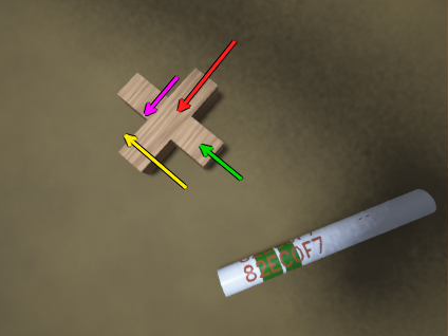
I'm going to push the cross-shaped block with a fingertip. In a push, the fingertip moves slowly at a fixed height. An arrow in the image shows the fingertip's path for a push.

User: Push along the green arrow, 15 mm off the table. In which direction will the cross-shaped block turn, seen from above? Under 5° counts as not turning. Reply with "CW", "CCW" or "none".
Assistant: none
